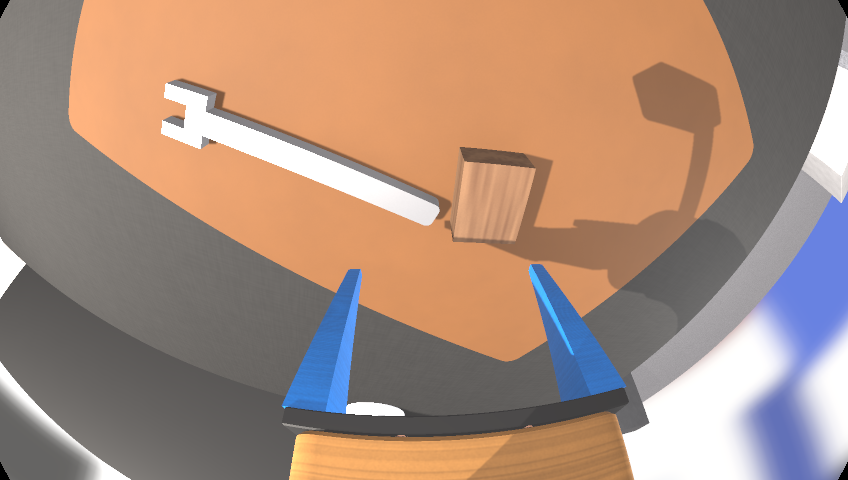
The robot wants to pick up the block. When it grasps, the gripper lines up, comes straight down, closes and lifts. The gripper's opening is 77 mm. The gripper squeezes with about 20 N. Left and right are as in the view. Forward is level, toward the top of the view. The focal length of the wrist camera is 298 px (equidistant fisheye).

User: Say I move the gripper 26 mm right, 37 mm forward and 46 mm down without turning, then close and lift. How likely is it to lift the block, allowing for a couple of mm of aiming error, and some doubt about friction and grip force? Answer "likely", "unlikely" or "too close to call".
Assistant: too close to call

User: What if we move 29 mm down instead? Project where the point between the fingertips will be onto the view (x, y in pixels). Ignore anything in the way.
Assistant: [443, 231]

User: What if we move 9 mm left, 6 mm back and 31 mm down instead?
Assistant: [425, 239]
